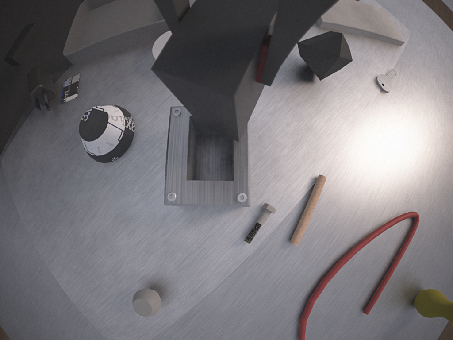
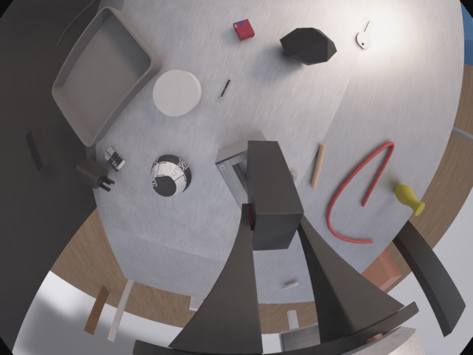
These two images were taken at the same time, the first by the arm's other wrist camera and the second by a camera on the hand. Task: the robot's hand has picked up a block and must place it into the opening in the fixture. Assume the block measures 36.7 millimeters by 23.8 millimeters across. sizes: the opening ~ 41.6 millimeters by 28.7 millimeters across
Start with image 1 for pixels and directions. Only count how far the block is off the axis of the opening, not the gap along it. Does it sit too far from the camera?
Yes.

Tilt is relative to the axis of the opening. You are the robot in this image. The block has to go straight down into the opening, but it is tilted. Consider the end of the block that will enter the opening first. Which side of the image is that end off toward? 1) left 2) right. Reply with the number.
2

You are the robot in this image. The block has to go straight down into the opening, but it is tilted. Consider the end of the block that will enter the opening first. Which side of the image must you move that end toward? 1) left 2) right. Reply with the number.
1

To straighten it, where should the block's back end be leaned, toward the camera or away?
It should be leaned away from the camera.

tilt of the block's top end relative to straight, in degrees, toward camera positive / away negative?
+8.9°

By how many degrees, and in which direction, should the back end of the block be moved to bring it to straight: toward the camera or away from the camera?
8.9°, away from the camera

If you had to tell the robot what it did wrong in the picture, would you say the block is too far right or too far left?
I'd say it's too far right.

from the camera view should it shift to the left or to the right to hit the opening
to the left

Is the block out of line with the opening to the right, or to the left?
right

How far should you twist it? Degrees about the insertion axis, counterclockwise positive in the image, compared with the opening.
+24.4

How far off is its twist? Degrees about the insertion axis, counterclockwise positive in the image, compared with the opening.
-24.4
